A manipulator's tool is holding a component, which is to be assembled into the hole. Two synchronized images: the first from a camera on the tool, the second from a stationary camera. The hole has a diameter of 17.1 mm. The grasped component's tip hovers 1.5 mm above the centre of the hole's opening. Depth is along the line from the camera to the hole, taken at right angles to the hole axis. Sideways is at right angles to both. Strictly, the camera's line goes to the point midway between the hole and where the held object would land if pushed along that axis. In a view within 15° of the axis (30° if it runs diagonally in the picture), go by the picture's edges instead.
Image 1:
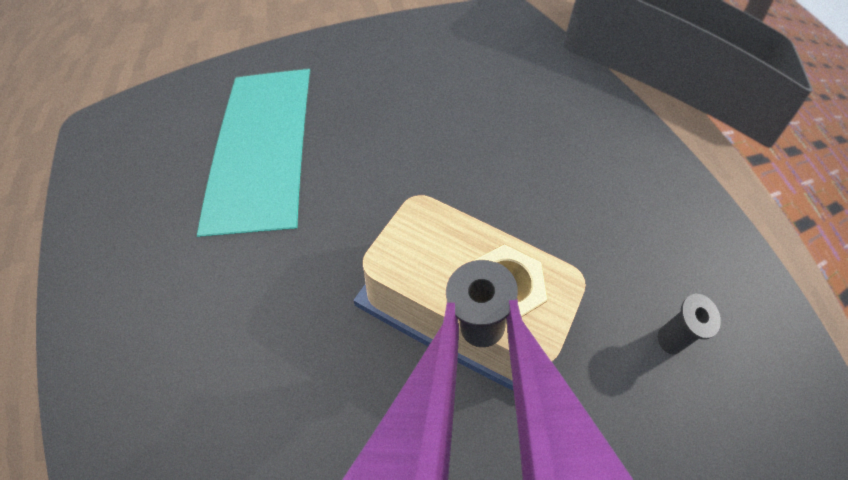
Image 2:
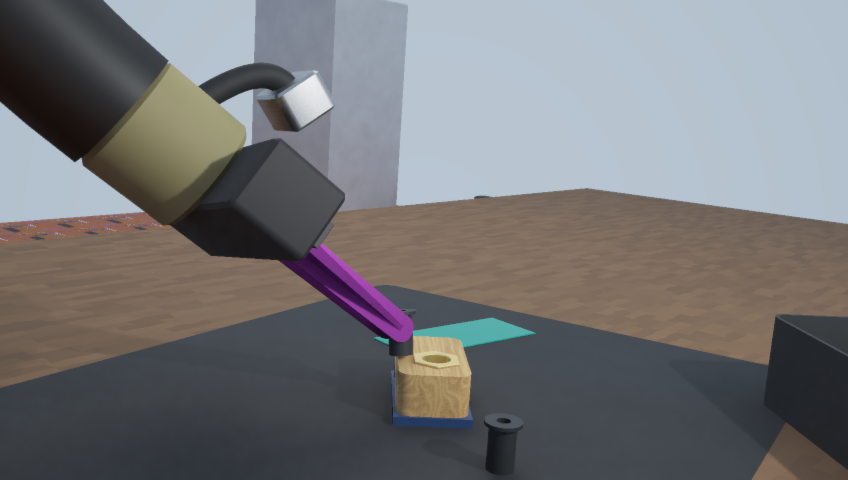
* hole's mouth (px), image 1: [508, 280]
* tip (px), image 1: [482, 326]
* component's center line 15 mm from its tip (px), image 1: [482, 307]
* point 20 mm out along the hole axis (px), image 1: [522, 250]
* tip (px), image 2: [401, 354]
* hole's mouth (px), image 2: [436, 358]
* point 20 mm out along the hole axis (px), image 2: [438, 326]
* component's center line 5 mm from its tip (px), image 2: [401, 346]
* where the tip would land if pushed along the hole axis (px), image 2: [401, 356]
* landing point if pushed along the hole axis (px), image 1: [482, 328]
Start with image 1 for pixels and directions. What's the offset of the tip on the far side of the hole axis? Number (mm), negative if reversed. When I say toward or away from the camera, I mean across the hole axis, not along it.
-21.2
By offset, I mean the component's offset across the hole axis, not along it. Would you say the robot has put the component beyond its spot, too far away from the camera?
No
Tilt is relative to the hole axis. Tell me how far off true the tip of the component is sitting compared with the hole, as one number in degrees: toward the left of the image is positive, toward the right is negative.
-9.3°
